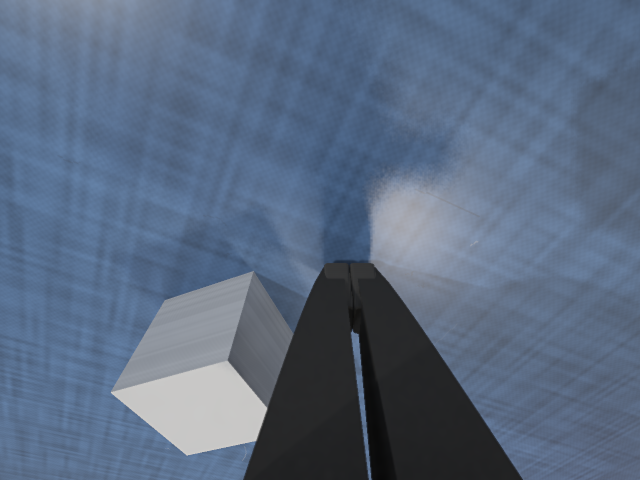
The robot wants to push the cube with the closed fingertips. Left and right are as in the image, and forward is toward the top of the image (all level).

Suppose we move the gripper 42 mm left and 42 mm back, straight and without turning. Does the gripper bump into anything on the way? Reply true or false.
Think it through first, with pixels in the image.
Path of the gripper's tip: (348, 275) to (253, 346)
Height above the table: 5 mm to 5 mm
After 18 mm, a finger hits the cube at (262, 404).
Answer: true
